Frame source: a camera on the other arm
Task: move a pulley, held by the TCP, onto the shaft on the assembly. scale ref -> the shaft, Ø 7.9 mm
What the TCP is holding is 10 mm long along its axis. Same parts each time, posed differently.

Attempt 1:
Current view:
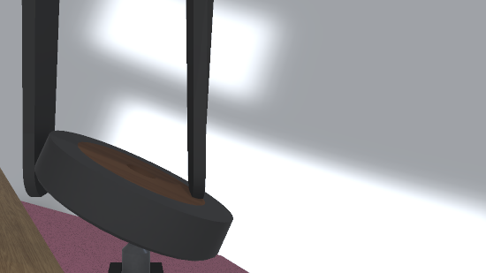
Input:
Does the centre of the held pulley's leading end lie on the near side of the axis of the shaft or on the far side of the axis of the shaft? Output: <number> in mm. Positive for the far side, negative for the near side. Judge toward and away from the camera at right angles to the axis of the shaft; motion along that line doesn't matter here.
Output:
-2.4
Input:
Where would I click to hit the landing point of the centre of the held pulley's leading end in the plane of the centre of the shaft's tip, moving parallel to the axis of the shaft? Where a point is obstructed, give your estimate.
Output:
[125, 246]
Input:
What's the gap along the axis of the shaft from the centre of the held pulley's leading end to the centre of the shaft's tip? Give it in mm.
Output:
11.2 mm

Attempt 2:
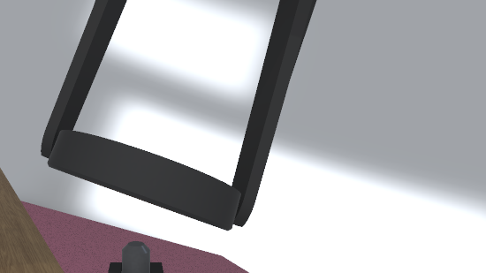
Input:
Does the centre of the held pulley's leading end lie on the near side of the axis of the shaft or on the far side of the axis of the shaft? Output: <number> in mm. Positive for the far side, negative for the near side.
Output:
0.2
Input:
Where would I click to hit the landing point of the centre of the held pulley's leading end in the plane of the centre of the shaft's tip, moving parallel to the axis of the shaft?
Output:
[136, 243]
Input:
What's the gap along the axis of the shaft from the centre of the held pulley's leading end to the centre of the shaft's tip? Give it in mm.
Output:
12.4 mm

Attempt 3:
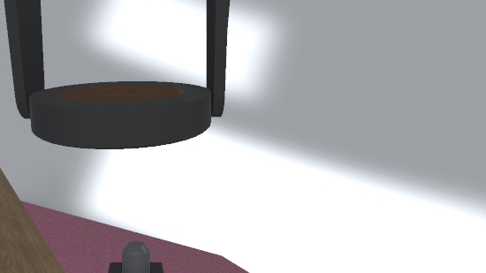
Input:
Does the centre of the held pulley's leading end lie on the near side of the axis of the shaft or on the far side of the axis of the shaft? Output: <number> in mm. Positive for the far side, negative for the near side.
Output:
7.9
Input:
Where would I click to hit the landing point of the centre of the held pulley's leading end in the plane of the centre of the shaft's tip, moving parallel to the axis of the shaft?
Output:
[121, 235]
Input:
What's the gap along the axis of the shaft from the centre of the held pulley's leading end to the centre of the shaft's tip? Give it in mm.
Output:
33.3 mm

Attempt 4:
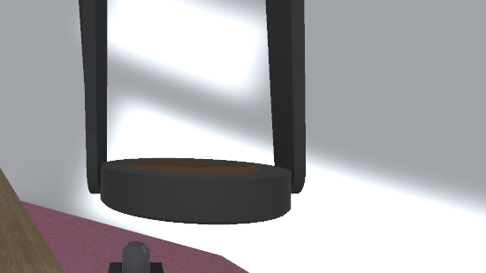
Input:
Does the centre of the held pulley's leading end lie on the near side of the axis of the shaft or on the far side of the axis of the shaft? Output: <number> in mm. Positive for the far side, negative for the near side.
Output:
4.9
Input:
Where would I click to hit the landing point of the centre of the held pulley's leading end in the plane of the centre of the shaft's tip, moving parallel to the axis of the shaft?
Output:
[192, 239]
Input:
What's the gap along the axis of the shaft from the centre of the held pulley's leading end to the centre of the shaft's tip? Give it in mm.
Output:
11.1 mm
